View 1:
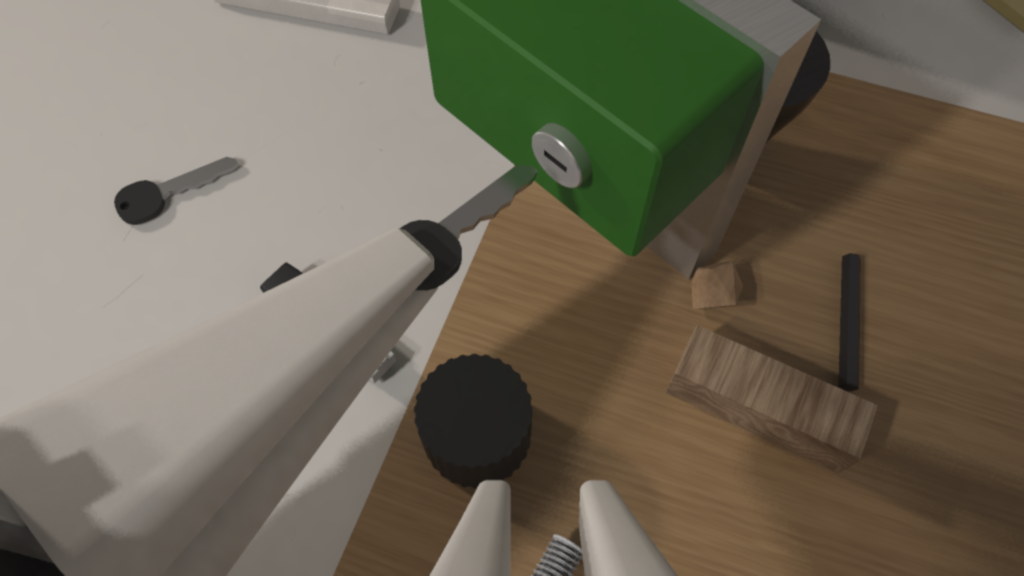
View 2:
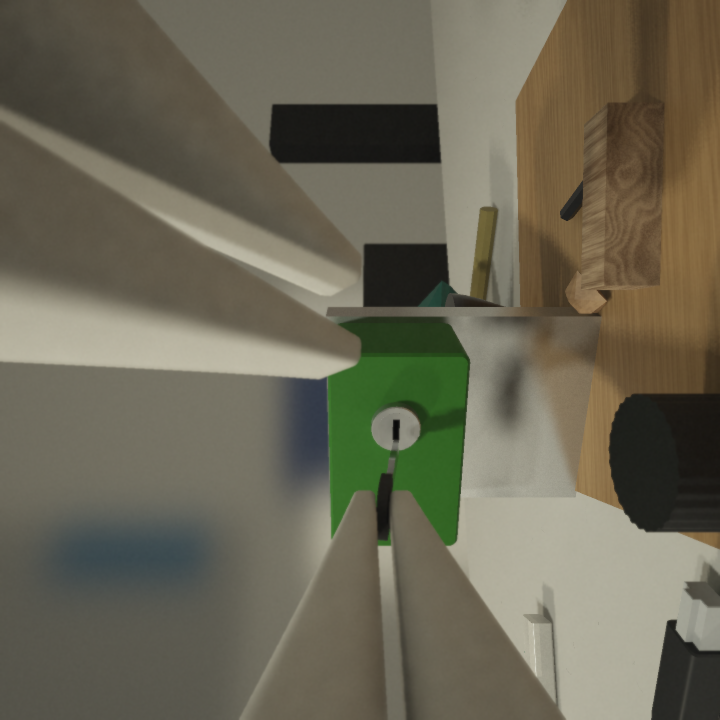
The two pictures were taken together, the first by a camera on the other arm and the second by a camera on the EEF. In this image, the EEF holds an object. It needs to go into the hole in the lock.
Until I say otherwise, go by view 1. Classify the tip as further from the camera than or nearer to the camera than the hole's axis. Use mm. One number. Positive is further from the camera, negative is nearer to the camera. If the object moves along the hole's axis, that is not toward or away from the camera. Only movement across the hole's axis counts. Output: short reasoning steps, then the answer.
View 1: tip at [533, 170], hole at [555, 161]
View 2: tip at [396, 442], hole at [396, 429]
Let g be the gap along the axis, d the offset away from view 1's camera, and s the offset downward in view 1
s ≈ -2.0 mm
In view 1 it looks 6.2 mm out along the axis: 0.9 g + 0.45 d = 6.2
In view 2 it looks -0.4 mm across the axis (right is positive): 0.84 d + 0.55 s = -0.4
Solving: g = 6.5 mm, d = 0.8 mm
Final answer: 0.8

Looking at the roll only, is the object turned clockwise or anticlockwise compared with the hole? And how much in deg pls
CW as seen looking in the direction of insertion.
0°

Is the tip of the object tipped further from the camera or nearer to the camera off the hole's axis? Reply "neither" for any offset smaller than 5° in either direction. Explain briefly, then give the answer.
If it were straight, the object would be seen about 65° from end-on
It's seen about 57° from end-on
Its back end leans 65 - 57 = 8° nearer to the camera, so its tip points further from the camera
Final answer: Further

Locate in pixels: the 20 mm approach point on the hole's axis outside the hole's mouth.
[504, 204]

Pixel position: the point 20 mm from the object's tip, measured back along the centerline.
[483, 208]

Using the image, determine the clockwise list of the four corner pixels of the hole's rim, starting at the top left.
[544, 149], [567, 167], [566, 173], [543, 155]

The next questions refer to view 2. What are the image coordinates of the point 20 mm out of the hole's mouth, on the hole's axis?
[399, 455]

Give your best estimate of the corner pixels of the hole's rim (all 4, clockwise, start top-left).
[392, 419], [399, 419], [399, 439], [392, 439]

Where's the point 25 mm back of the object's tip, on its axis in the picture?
[390, 477]

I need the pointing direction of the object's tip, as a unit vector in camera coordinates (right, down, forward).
[0.15, -0.32, 0.93]

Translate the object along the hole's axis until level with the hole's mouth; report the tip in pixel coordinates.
[395, 434]

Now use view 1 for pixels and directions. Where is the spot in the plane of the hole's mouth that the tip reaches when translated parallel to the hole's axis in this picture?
[549, 156]
